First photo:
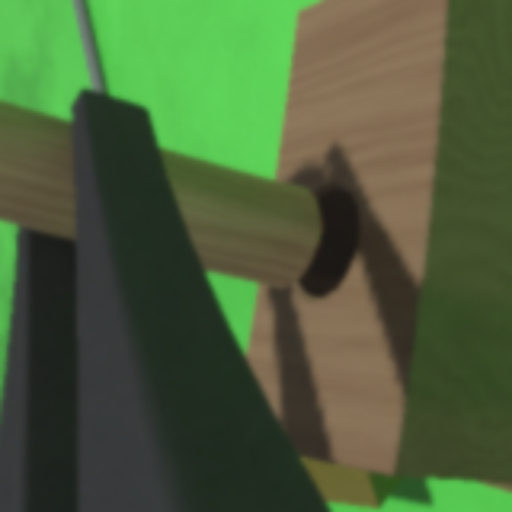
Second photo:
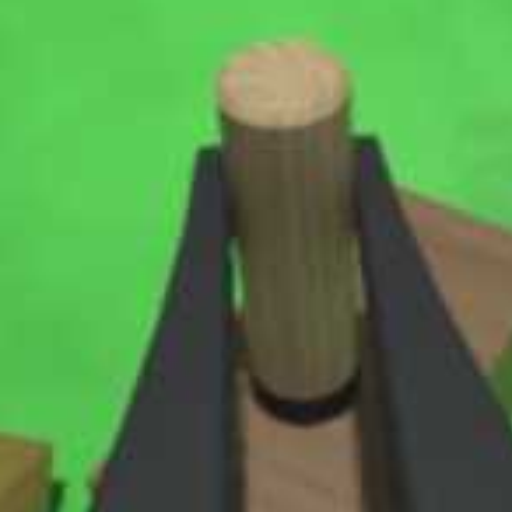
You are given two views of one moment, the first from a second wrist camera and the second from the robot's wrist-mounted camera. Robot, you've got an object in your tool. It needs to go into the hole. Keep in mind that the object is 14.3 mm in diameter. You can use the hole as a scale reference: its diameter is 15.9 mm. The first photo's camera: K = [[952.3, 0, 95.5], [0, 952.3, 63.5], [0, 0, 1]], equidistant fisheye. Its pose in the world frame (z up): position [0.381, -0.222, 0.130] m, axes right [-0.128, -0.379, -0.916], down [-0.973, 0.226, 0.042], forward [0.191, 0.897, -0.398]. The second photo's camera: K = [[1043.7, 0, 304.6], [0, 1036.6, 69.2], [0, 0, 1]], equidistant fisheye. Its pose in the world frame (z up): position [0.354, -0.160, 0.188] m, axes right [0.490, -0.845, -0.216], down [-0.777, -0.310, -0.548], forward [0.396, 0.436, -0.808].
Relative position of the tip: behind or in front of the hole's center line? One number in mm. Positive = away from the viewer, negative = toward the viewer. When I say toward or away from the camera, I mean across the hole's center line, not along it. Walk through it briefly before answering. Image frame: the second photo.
The second photo: tip at x=304, y=361, hole at x=305, y=376
The first photo: tip at x=295, y=239, hole at x=321, y=242
Let g be the gap along the axis, d the offset away from the second photo's camera, and s the offset to the right in the second photo
s ≈ 0.0 mm
In the second photo it looks 2.1 mm out along the axis: 0.56 g + 0.83 d = 2.1
In the first photo it looks 3.7 mm out along the axis: 0.83 g + 0.41 d - 0.38 s = 3.7
Solving: g = 4.8 mm, d = -0.7 mm
Answer: -0.7
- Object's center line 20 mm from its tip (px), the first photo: x=169, y=206
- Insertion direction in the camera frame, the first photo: [0.91, 0.29, 0.31]
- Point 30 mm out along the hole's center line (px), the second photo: x=296, y=236
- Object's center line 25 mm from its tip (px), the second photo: x=294, y=241
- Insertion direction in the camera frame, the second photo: [0.04, 0.78, 0.63]
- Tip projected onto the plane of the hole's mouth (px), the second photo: x=305, y=380
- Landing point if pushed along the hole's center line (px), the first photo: x=323, y=246
